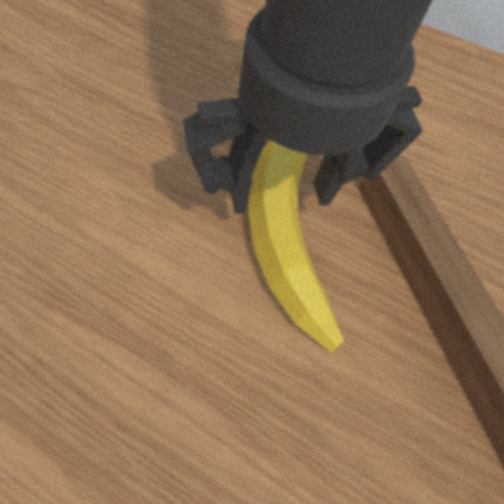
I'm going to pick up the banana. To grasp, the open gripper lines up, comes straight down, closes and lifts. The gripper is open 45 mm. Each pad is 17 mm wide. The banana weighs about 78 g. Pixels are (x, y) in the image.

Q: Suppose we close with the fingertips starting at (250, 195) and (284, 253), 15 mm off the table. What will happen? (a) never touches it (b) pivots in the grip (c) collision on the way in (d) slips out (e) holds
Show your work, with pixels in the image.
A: Way in: a finger hits the banana at (298, 241).
Answer: c
